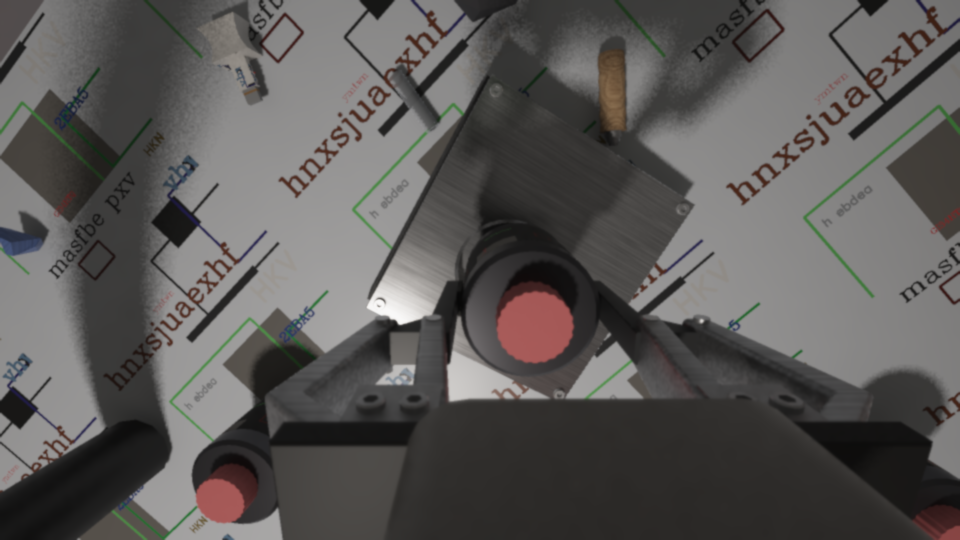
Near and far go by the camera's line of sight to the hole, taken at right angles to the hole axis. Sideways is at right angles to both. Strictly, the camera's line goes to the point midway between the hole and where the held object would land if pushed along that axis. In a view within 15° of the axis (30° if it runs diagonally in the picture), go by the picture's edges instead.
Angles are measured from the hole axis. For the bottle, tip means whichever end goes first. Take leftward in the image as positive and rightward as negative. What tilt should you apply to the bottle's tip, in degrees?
3°
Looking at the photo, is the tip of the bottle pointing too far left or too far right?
It's pointing too far right.
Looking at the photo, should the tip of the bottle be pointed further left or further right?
It should be pointed further left.
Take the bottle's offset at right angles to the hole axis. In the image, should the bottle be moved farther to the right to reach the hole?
No
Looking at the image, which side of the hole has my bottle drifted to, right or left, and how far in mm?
Right, 4.0 mm
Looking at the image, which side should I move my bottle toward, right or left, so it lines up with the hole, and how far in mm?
Left, 4.0 mm
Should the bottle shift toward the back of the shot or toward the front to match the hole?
Toward the back
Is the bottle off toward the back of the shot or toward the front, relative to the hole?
Toward the front
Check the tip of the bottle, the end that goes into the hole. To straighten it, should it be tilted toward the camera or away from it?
Toward the camera
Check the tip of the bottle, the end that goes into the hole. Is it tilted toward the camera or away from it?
Away from it
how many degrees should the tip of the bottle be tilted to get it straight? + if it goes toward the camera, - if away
+2°
